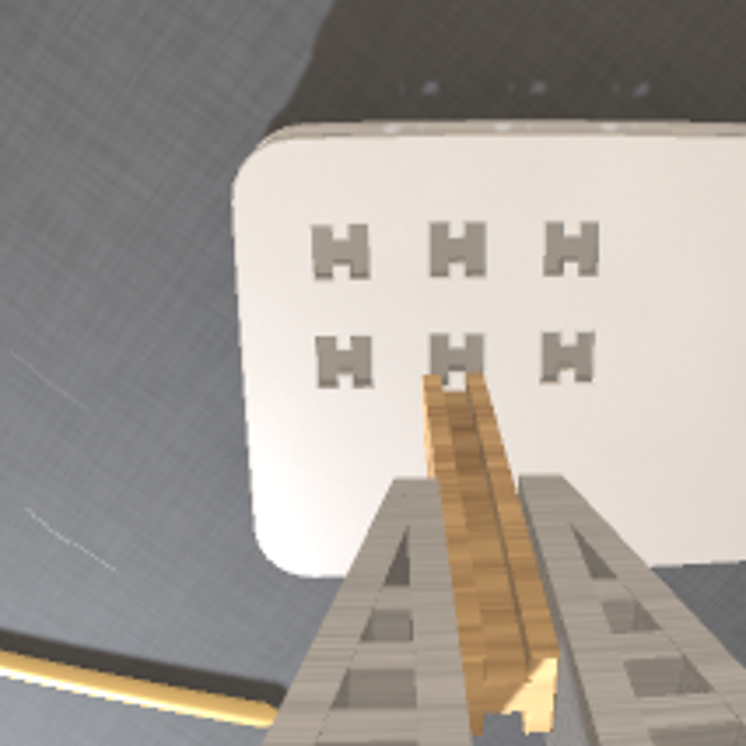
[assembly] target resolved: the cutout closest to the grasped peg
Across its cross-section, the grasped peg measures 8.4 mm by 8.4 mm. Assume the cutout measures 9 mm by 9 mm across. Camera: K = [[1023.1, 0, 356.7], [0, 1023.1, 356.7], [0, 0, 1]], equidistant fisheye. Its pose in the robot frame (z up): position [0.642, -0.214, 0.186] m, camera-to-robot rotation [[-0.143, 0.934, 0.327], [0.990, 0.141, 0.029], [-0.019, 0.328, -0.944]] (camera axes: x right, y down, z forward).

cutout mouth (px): (457, 360)
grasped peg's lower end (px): (452, 401)
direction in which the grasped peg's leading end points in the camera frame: [0.02, -0.33, 0.94]
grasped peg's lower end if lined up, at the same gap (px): (473, 433)
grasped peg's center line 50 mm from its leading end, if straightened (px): (487, 594)
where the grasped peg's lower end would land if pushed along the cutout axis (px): (439, 333)
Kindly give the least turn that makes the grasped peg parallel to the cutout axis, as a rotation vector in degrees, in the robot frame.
[0, 0, 0]
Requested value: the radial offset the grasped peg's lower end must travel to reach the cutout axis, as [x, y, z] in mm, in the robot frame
[4.3, 3.8, 0.0]
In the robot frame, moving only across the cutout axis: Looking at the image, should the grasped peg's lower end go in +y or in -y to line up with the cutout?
+y
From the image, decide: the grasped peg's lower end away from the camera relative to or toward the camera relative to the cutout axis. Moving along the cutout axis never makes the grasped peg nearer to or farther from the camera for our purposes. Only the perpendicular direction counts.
toward
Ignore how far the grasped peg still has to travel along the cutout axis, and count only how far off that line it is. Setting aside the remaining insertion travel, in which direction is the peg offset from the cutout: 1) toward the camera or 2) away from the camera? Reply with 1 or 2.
1
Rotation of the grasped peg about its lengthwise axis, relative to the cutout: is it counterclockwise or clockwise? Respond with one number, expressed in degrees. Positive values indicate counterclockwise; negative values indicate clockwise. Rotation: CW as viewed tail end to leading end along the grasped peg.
0.0
